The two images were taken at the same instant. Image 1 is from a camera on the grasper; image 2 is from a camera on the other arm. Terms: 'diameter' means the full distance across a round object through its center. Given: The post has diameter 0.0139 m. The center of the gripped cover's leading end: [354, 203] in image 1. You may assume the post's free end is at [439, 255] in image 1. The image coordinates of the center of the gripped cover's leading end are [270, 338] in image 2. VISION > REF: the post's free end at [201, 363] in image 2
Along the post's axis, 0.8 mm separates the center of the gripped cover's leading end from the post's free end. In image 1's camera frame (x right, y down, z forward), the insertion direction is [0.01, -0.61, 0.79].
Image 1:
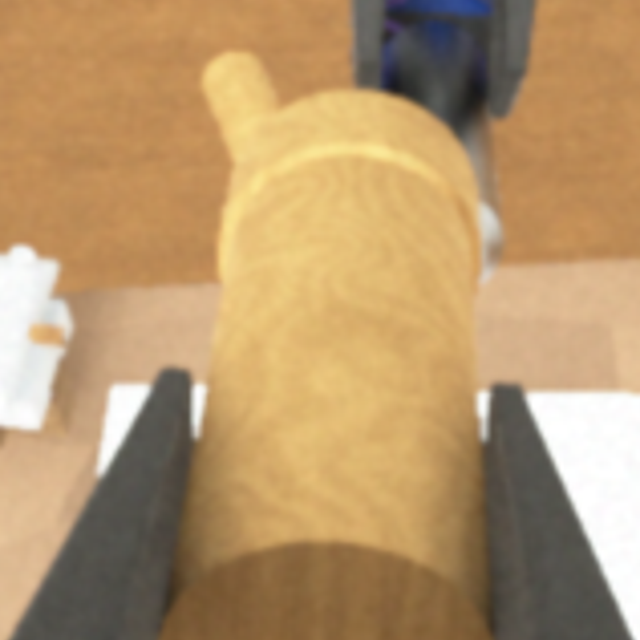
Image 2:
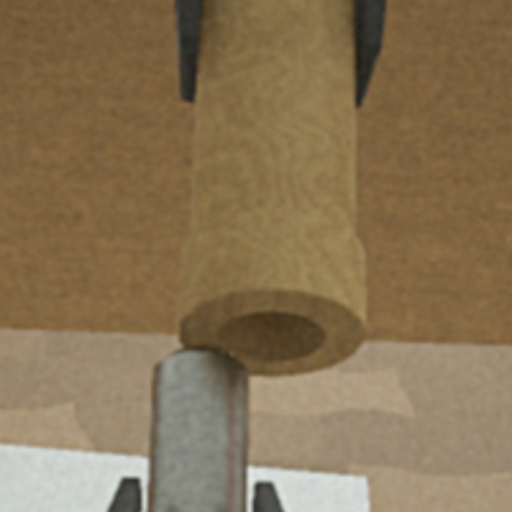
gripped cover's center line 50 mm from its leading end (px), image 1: [335, 513]
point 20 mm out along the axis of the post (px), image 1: [444, 369]
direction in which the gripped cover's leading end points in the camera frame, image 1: [0.01, -0.57, 0.82]
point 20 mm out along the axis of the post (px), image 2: [204, 244]
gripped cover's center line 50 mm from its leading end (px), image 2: [276, 41]
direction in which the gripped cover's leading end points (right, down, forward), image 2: [-0.04, 0.96, -0.29]
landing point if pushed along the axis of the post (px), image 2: [270, 343]
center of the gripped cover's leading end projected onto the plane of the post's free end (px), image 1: [354, 200]
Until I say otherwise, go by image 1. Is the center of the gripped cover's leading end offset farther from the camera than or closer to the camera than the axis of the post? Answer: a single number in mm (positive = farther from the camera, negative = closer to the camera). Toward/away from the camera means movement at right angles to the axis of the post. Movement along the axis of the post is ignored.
-7
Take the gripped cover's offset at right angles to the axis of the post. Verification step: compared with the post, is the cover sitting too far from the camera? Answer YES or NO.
NO
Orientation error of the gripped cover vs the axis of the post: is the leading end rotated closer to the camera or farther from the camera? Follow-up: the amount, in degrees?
farther, 3 degrees
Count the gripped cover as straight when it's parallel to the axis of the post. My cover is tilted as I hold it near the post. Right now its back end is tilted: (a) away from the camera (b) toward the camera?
b
